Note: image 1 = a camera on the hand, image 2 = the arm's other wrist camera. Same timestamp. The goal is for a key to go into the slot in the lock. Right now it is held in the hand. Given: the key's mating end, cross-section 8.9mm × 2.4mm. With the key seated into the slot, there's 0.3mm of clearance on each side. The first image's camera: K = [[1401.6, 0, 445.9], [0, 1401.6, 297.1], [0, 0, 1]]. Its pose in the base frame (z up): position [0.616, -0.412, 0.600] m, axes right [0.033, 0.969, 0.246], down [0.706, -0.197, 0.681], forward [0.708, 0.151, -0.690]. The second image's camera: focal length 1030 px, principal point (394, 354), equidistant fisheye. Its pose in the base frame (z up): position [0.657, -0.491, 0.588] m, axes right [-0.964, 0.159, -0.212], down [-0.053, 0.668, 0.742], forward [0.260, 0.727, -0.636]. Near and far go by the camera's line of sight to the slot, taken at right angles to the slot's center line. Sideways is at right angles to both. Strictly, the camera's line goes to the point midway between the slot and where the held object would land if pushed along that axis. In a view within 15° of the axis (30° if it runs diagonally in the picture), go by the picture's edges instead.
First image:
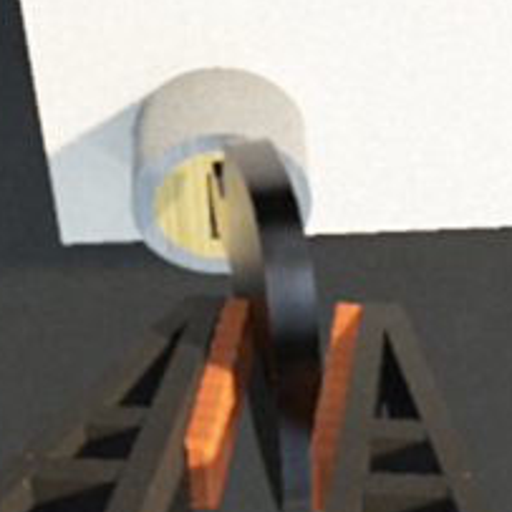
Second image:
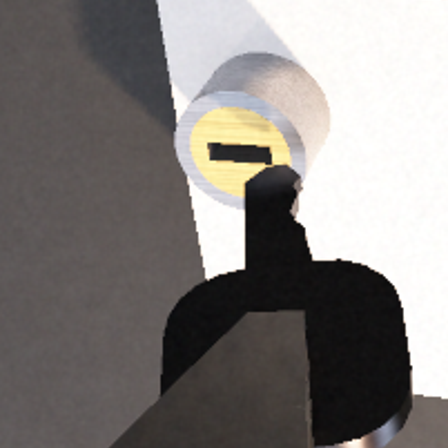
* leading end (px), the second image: (277, 172)
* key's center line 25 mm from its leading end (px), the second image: (282, 303)
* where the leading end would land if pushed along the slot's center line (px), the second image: (286, 157)
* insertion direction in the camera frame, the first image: [-0.13, -0.69, 0.71]
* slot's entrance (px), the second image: (239, 153)
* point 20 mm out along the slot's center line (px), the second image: (187, 235)
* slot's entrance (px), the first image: (222, 206)

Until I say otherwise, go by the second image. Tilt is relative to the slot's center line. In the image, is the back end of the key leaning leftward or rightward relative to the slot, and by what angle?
Rightward, 19°

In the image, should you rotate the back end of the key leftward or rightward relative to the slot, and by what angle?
Leftward, 19°

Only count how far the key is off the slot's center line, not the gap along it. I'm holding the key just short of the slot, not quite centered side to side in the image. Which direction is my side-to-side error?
Rightward.

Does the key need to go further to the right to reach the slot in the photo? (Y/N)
N
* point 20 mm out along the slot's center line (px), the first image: (227, 336)
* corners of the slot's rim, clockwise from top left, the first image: (206, 172), (235, 171), (238, 238), (211, 239)
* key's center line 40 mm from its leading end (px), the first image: (284, 355)
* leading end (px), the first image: (222, 179)
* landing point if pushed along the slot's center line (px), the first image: (221, 156)

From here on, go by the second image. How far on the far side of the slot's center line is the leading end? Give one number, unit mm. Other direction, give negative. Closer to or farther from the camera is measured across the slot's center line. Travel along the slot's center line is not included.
-3.6
